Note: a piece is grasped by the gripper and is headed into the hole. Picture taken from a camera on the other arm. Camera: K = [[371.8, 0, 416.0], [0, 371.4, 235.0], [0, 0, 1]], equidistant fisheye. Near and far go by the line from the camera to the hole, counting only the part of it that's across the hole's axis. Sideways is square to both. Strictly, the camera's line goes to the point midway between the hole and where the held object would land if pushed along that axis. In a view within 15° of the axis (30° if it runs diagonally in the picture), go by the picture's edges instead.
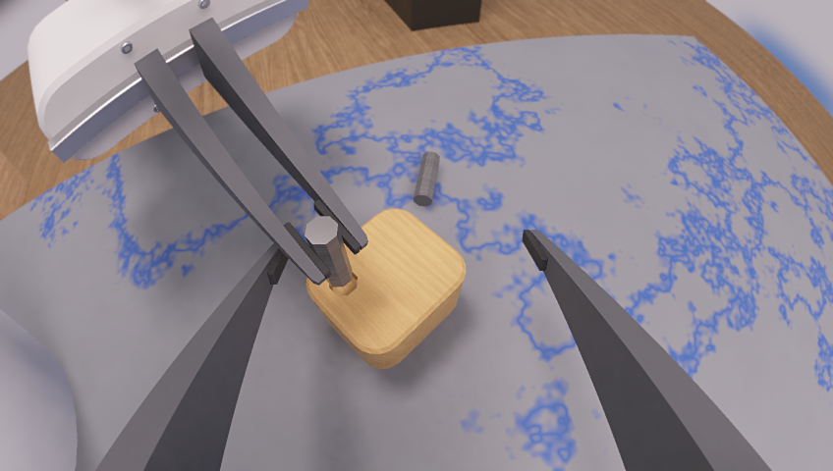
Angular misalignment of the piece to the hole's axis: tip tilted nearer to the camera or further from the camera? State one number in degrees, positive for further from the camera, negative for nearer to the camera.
0
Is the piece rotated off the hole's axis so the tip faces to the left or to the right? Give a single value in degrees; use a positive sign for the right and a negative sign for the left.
0
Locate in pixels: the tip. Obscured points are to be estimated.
[338, 275]
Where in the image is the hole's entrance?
[343, 282]
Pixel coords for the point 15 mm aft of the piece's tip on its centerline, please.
[330, 253]
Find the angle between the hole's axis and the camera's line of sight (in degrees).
26
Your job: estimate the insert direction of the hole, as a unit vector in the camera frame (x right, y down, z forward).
[-0.01, 0.51, 0.86]
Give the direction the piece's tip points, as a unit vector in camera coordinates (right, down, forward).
[-0.01, 0.52, 0.85]
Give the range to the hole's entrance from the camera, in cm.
13.2 cm
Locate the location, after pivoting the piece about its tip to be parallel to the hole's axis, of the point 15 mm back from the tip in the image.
[330, 254]
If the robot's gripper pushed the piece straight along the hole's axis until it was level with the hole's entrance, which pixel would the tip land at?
[341, 282]
